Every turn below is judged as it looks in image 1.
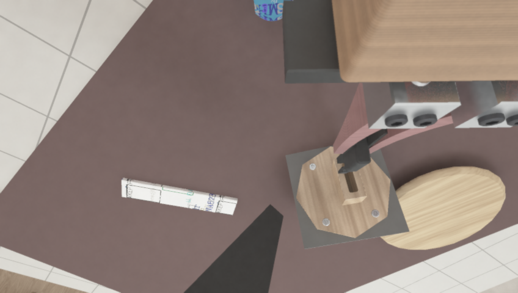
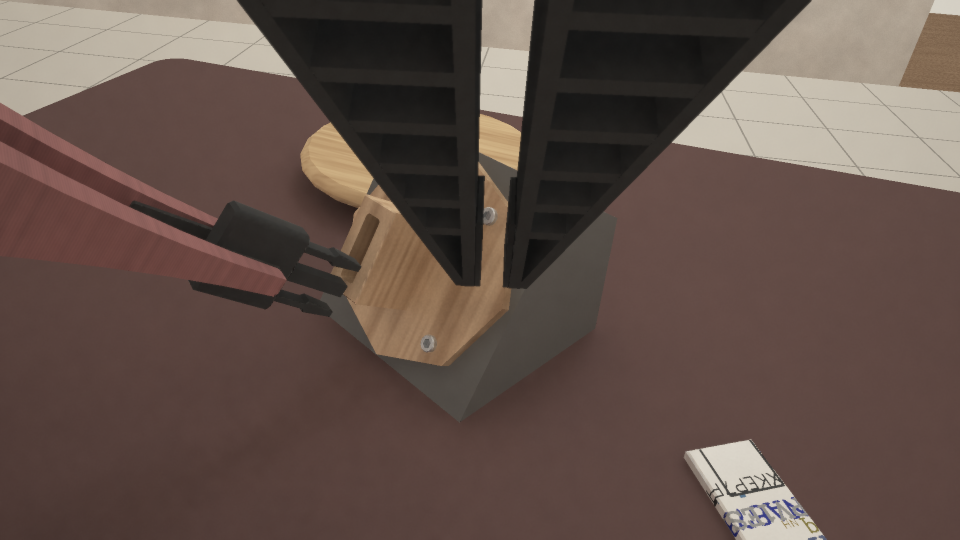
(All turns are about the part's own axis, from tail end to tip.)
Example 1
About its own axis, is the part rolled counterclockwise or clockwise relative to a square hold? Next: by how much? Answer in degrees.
1° counterclockwise
